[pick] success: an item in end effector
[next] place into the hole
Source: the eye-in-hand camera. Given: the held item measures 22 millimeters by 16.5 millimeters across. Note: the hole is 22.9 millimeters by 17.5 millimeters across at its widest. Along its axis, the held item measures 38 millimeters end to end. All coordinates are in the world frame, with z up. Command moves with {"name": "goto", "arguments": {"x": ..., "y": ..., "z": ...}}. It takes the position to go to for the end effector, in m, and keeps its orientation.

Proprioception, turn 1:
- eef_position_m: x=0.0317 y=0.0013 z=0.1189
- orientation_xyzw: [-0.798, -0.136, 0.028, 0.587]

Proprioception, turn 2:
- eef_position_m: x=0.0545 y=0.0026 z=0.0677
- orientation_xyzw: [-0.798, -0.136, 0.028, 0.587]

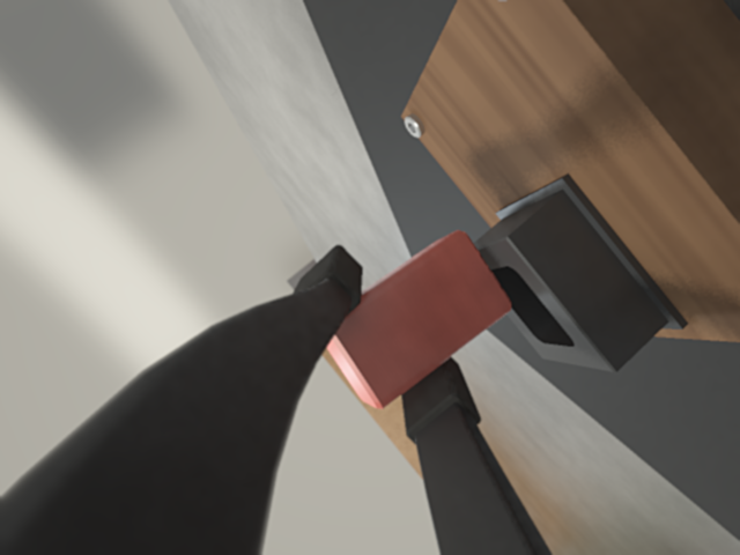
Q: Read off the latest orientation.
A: [-0.798, -0.136, 0.028, 0.587]
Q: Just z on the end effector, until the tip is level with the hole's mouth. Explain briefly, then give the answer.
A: Now at x=0.0545 y=0.0026 z=0.0677
Move by x=0.0000 y=0.0000 z=-0.0028
x: 0.0545 + 0.0000 = 0.0545
y: 0.0026 + 0.0000 = 0.0026
z: 0.0677 - 0.0028 = 0.0649
Final answer: {"name": "goto", "arguments": {"x": 0.0545, "y": 0.0026, "z": 0.0649}}
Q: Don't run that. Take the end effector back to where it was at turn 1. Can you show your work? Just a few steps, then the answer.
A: Now at x=0.0545 y=0.0026 z=0.0677
Move by x=-0.0228 y=-0.0013 z=0.0512
x: 0.0545 - 0.0228 = 0.0317
y: 0.0026 - 0.0013 = 0.0013
z: 0.0677 + 0.0512 = 0.1189
Final answer: {"name": "goto", "arguments": {"x": 0.0317, "y": 0.0013, "z": 0.1189}}
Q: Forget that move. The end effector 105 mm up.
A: {"name": "goto", "arguments": {"x": 0.0545, "y": 0.0026, "z": 0.1727}}
